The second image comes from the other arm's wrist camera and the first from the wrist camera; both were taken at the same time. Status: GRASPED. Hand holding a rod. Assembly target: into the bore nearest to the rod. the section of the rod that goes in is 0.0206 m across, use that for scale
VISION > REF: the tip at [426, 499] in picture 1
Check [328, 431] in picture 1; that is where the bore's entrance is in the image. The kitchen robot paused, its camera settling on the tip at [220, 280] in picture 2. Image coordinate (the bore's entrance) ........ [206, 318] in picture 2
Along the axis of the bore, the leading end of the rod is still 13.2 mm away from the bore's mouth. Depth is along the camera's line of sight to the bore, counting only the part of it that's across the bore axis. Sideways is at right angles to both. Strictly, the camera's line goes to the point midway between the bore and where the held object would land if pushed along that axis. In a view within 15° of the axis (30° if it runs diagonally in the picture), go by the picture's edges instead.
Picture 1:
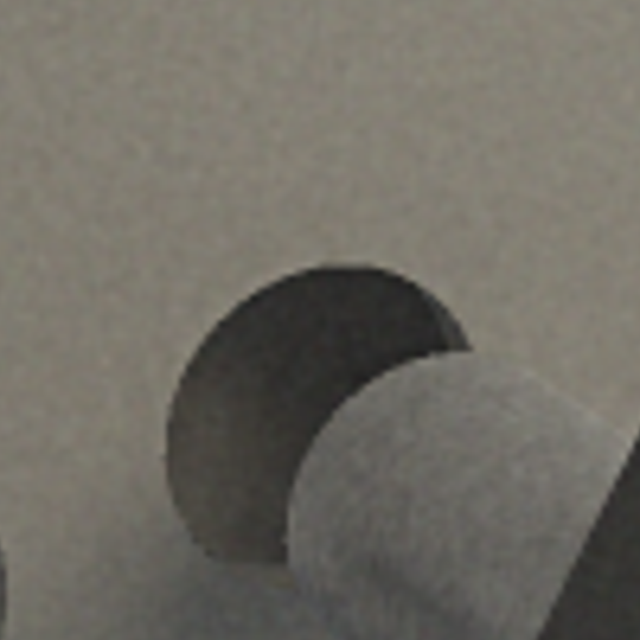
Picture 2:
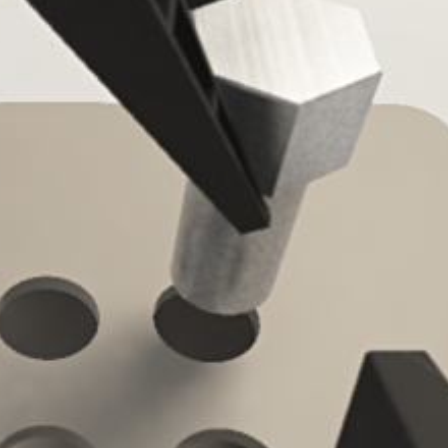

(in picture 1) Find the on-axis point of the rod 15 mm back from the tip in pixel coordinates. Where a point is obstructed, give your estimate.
[538, 588]

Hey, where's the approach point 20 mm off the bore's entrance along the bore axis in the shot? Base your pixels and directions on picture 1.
[464, 540]

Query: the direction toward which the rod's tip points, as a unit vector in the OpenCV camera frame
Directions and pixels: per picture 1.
[-0.51, -0.38, 0.77]

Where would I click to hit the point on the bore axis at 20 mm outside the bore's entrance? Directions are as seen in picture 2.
[222, 257]

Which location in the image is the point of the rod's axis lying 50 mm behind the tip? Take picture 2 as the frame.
[273, 77]

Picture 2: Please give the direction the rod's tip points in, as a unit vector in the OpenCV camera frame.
[0.02, 0.60, 0.80]

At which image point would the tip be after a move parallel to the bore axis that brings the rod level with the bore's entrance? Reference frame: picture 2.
[209, 319]

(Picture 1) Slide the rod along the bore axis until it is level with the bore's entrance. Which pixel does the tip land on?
[338, 429]

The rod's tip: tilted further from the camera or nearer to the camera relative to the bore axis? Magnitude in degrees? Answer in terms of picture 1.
0°

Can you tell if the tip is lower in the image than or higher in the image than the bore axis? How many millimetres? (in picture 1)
0 mm

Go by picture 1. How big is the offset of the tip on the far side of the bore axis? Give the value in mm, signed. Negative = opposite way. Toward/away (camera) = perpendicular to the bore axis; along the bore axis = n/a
1
